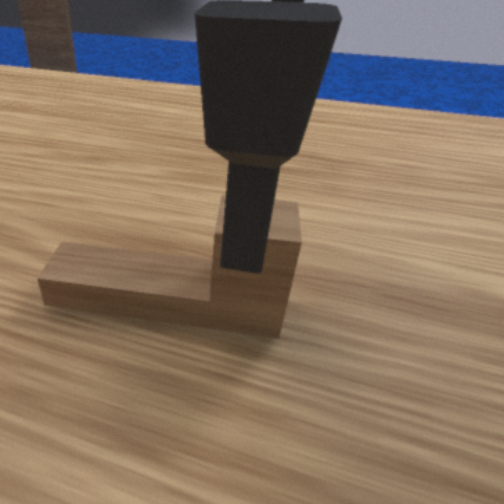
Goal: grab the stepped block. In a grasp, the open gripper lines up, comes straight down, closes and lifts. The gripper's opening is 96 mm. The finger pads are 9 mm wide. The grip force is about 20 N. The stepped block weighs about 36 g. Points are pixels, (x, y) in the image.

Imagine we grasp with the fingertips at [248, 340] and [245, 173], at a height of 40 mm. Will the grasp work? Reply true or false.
true
